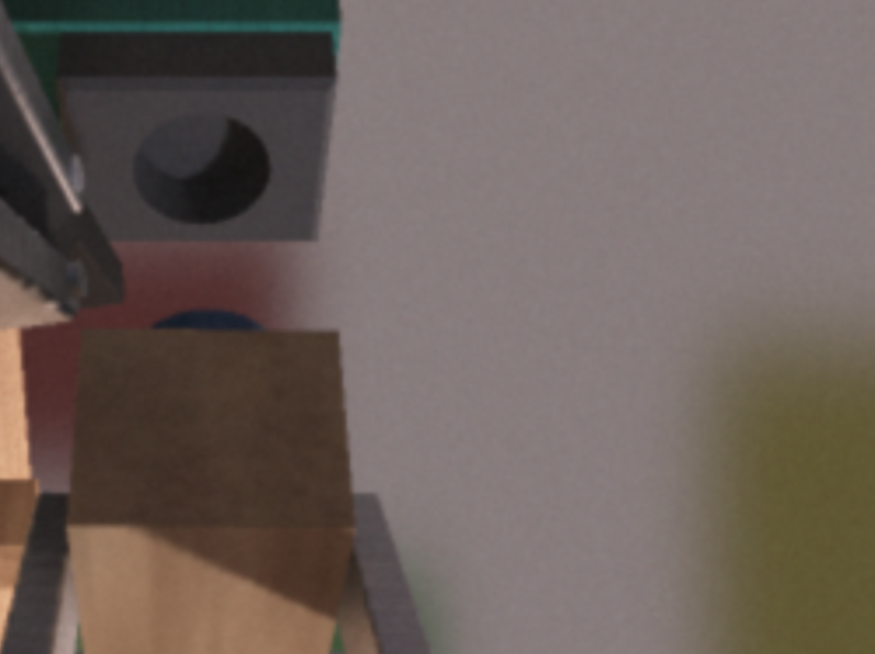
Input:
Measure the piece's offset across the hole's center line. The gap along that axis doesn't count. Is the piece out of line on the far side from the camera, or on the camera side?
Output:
On the camera side, 4.9 mm.

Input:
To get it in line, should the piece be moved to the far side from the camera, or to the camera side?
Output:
To the far side from the camera, 4.9 mm.

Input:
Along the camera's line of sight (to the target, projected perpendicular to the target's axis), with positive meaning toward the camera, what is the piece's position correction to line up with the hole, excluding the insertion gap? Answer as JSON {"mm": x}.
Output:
{"mm": -4.9}
